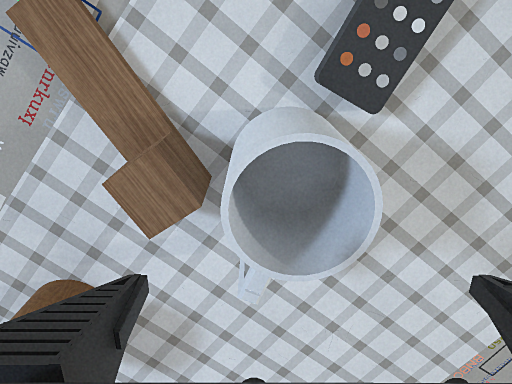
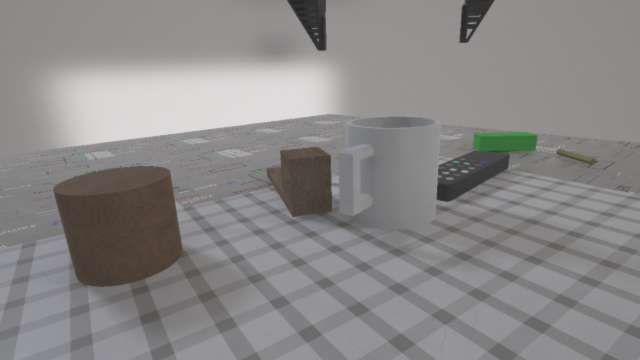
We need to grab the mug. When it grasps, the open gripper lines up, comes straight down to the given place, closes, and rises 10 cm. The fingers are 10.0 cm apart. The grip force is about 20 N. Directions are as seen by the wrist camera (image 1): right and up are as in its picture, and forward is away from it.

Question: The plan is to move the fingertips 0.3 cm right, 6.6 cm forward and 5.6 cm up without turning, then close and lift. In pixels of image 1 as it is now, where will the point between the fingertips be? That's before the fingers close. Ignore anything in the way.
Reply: [295, 134]

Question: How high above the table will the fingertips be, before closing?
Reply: 5.1 cm

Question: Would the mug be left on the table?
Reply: Yes.
